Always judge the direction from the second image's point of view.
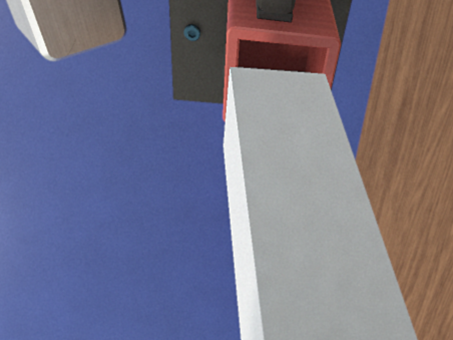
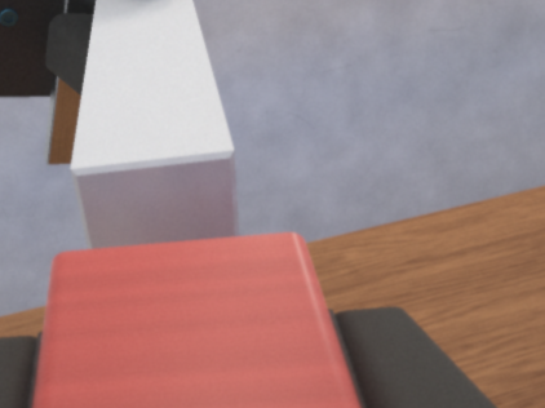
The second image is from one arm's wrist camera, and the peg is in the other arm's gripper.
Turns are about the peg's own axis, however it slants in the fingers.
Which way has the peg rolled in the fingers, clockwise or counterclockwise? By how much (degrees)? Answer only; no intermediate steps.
counterclockwise, 17°

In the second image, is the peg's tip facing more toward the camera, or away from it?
toward
